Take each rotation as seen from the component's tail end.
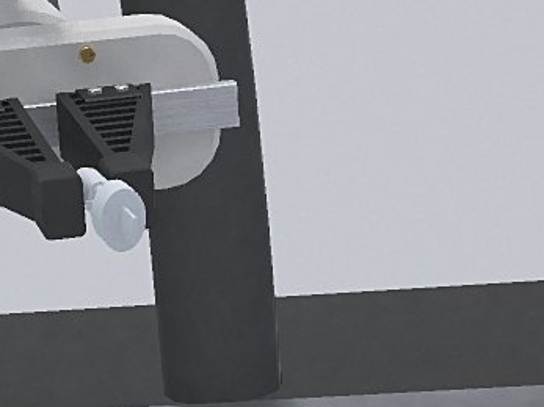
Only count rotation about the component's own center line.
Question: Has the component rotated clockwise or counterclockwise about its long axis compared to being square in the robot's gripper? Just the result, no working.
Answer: Counterclockwise
